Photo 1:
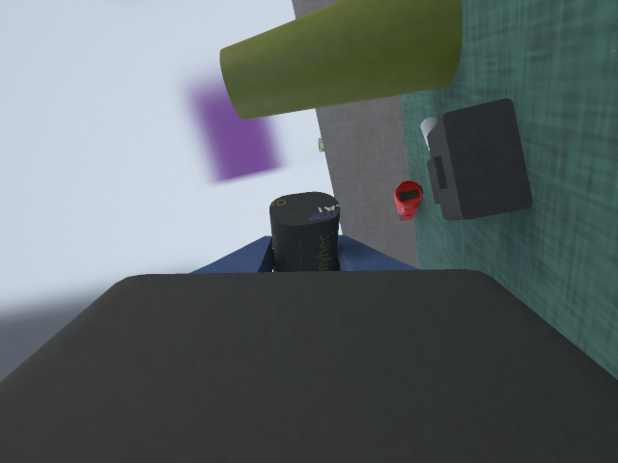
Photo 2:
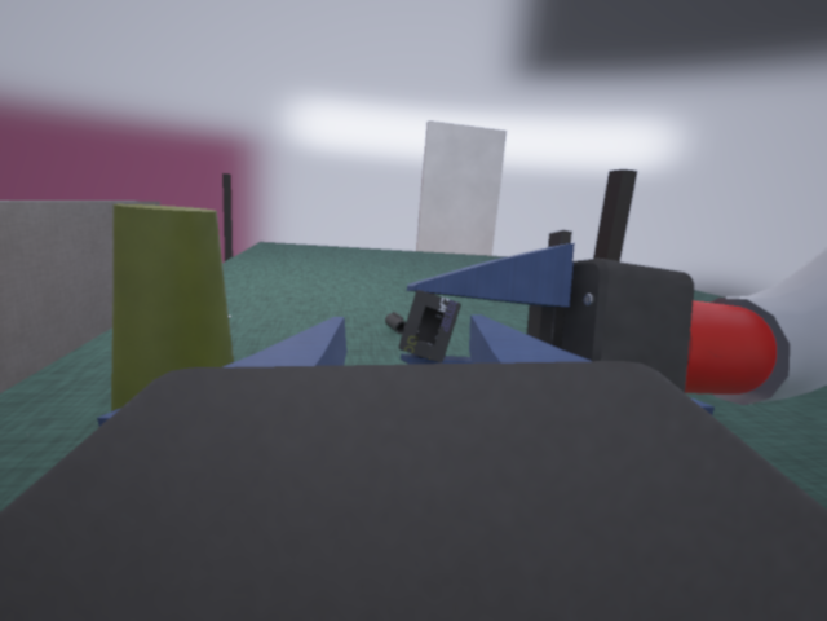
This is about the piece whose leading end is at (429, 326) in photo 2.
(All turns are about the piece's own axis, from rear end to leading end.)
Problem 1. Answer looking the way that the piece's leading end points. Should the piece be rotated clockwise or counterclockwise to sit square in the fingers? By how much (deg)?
Clockwise, 12.4°

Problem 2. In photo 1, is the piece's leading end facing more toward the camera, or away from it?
Away

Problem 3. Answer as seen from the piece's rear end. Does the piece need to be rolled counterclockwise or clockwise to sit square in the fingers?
Clockwise
